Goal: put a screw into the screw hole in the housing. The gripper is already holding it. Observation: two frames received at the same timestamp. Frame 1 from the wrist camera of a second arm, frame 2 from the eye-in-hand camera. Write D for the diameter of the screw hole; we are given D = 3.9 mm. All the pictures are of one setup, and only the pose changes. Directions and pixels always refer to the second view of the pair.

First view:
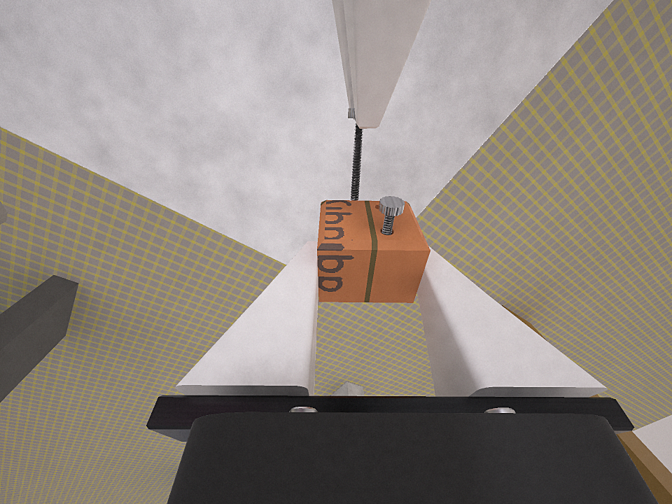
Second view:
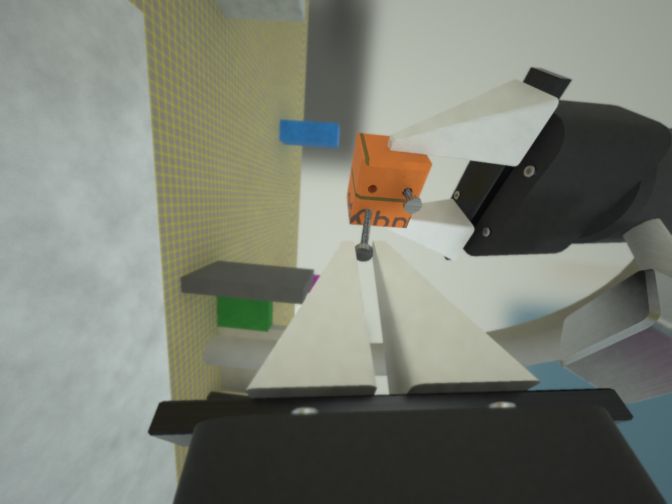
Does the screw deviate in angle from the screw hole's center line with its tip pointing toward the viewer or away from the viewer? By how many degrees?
4.8 deg away

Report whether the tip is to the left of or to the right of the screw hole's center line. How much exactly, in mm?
3.3 mm left

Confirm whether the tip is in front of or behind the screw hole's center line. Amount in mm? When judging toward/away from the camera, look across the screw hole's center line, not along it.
8.8 mm behind
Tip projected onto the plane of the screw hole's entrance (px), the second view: [368, 207]

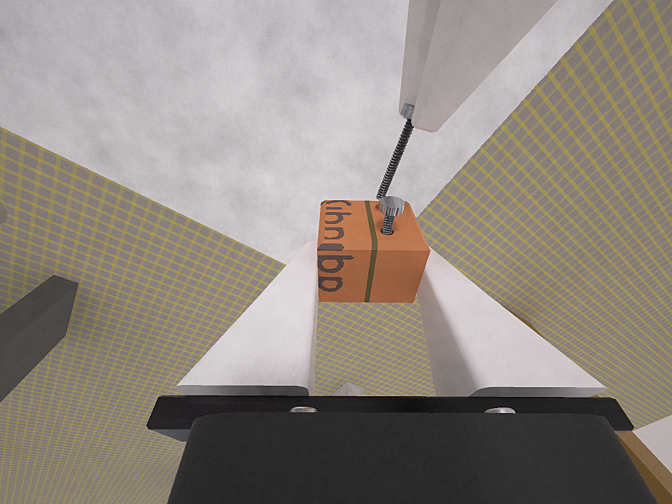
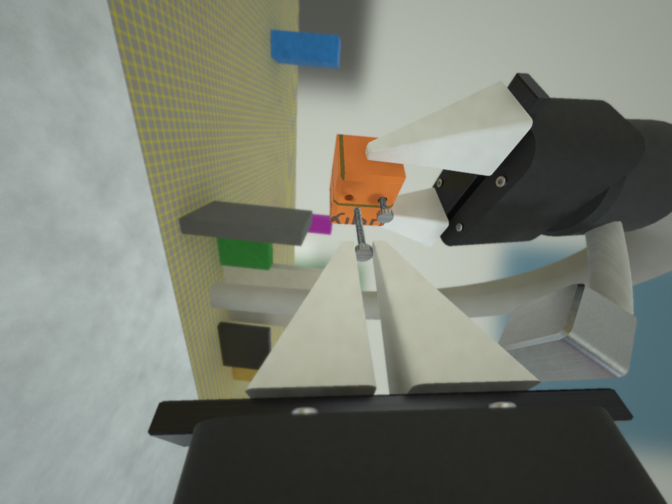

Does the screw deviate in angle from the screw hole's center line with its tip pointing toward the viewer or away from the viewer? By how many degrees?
13.7 deg away

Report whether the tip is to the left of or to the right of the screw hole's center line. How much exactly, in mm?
3.2 mm right

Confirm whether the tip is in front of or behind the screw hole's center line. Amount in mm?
2.1 mm behind
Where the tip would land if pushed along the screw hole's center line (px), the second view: [356, 200]
